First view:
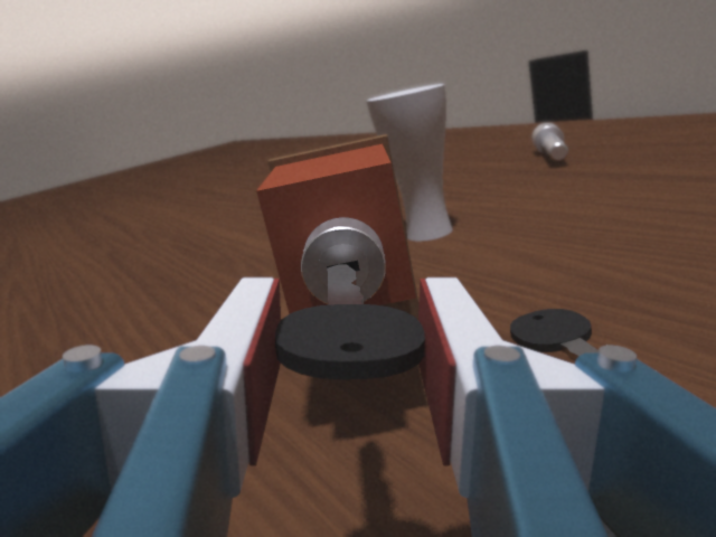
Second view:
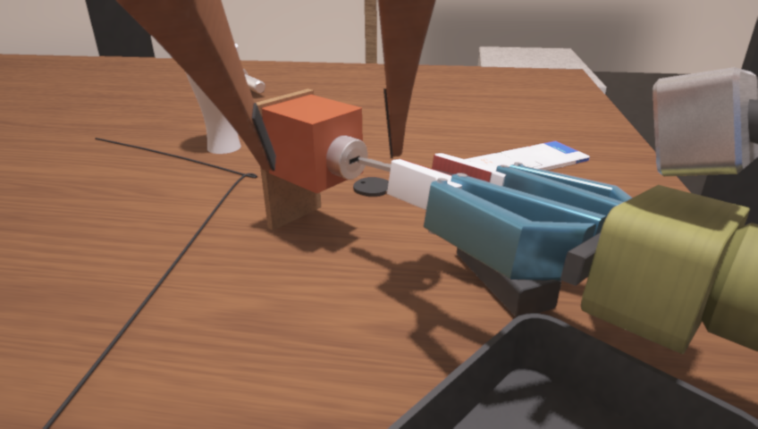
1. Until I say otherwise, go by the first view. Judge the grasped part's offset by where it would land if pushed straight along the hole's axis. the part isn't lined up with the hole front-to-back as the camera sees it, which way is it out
forward, toward the camera

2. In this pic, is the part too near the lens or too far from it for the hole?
Too near

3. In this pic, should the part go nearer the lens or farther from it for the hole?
Farther

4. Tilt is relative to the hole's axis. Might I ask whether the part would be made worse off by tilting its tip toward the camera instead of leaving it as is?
No

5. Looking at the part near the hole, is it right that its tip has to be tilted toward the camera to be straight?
Yes

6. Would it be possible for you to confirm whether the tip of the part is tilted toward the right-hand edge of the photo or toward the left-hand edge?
It is tilted toward the left-hand edge.

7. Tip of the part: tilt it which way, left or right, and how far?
2° to the right

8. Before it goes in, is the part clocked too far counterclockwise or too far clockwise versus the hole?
clockwise

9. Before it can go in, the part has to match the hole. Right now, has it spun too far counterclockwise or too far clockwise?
clockwise
